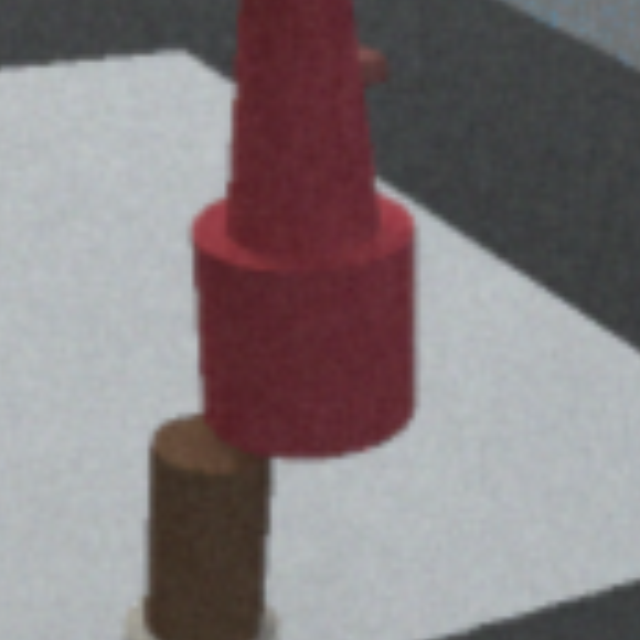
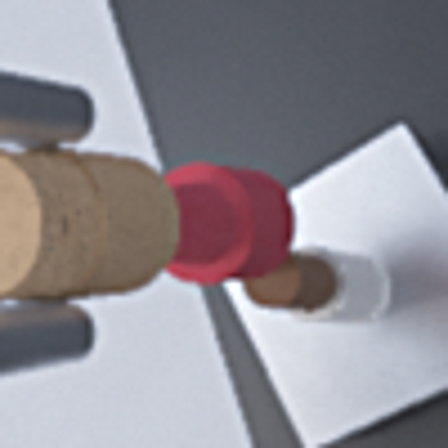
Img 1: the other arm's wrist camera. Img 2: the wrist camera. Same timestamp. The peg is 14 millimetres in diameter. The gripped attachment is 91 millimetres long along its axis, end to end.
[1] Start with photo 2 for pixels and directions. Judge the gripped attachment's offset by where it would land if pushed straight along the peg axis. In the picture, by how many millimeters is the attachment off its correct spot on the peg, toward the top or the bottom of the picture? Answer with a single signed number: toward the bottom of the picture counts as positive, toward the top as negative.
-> -11 mm

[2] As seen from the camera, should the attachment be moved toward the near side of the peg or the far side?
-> near

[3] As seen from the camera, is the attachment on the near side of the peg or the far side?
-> far

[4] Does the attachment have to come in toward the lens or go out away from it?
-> in

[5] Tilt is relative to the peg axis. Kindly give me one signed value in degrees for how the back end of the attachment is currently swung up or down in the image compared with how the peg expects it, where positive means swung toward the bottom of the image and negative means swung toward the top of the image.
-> +5.6°

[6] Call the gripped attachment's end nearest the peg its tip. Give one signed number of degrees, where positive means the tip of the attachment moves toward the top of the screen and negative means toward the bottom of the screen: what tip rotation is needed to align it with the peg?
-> -5.6

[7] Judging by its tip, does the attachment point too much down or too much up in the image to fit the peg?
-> up
